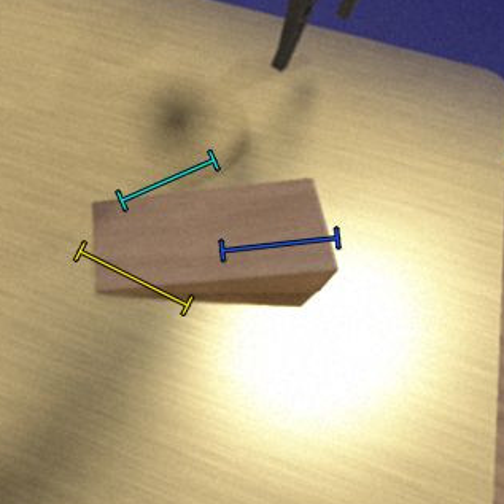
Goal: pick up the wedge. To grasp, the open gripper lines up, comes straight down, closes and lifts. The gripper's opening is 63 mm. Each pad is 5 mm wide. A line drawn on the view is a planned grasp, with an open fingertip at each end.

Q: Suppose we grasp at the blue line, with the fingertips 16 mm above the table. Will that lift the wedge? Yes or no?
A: No
